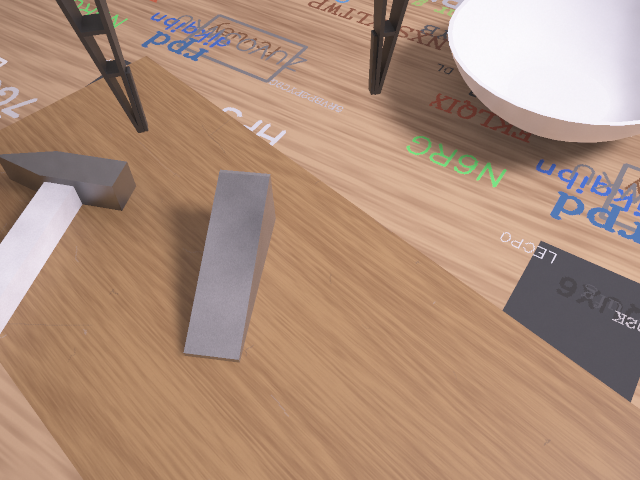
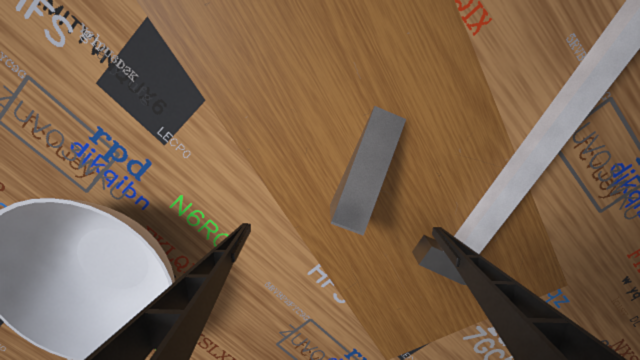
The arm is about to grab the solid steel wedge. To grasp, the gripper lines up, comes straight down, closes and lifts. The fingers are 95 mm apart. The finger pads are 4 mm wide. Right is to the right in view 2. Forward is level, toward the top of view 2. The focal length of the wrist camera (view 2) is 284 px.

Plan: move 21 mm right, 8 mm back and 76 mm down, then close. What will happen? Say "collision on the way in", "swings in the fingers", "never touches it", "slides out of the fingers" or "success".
never touches it
